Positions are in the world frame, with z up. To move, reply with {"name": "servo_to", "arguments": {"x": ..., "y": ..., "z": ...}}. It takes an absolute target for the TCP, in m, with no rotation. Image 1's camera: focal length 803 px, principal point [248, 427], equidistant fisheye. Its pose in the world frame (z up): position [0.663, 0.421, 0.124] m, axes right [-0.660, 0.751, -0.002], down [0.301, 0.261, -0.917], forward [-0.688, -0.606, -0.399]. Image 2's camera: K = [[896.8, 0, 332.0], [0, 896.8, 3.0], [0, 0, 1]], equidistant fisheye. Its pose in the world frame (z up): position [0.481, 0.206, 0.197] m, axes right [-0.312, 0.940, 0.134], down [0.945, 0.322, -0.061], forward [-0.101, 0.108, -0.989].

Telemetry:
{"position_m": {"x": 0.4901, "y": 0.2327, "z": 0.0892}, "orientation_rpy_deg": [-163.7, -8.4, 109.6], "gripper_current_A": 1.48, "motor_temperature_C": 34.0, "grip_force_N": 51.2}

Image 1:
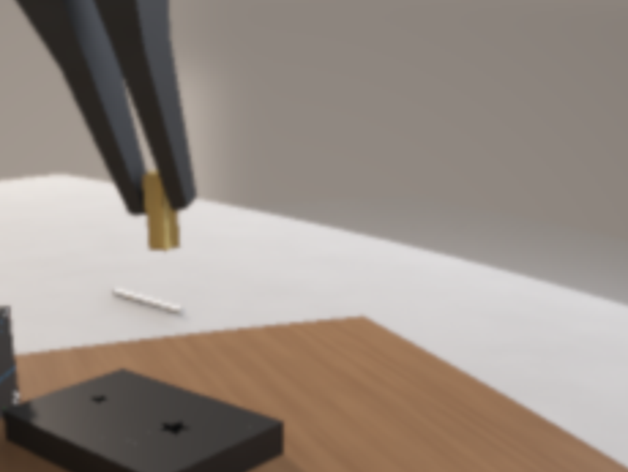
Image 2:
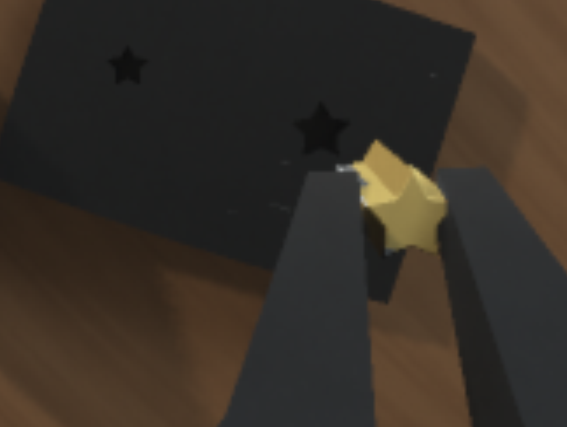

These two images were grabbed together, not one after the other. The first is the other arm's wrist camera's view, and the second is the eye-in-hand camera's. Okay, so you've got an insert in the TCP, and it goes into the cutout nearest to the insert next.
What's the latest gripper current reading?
1.48 A

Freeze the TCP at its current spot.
{"name": "servo_to", "arguments": {"x": 0.4901, "y": 0.2327, "z": 0.0892}}

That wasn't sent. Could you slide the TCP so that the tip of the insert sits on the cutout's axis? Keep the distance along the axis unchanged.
{"name": "servo_to", "arguments": {"x": 0.4886, "y": 0.2326, "z": 0.0892}}
